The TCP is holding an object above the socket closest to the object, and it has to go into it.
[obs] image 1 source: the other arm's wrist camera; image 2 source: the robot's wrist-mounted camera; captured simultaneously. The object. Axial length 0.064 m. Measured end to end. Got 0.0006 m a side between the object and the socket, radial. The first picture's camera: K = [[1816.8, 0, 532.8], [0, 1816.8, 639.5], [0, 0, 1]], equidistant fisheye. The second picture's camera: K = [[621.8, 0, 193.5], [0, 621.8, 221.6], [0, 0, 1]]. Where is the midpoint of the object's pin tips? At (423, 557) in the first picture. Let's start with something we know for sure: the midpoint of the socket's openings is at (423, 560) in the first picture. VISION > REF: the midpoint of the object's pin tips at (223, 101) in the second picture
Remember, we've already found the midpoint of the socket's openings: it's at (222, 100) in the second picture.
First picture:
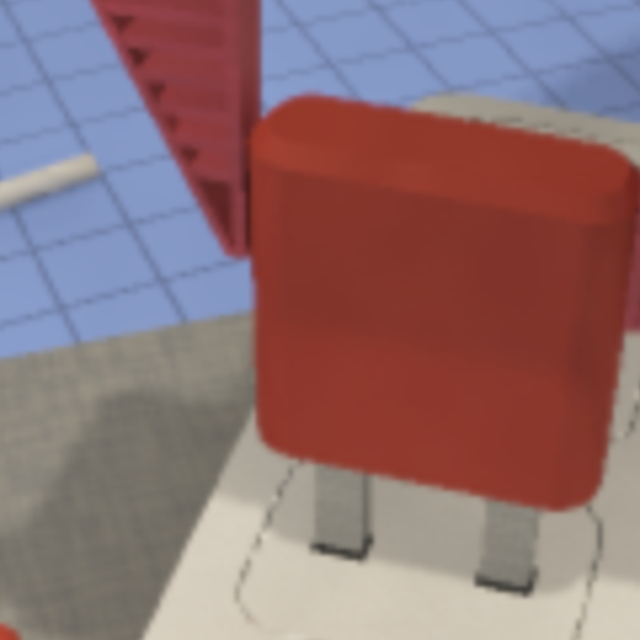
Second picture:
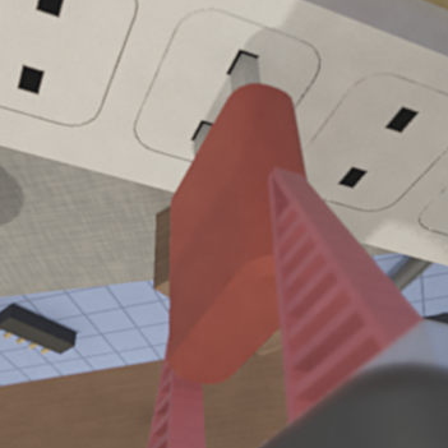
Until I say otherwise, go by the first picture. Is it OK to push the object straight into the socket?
Yes. It's lined up and straight, so push it straight in.
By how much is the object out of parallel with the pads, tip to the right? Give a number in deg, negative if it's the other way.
0
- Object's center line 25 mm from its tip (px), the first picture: (431, 413)
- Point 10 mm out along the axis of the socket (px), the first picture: (426, 505)
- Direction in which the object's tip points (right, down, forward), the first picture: [-0.08, 0.65, 0.75]
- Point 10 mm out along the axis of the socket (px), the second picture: (224, 128)
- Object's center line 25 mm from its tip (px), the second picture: (228, 176)
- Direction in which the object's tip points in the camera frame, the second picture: [-0.01, -0.77, 0.64]
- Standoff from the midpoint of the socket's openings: 0.2 mm
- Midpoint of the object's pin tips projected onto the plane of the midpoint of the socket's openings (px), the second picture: (223, 100)
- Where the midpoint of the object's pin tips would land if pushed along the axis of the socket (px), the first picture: (423, 558)
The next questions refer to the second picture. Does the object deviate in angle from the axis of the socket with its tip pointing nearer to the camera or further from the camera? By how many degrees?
0°
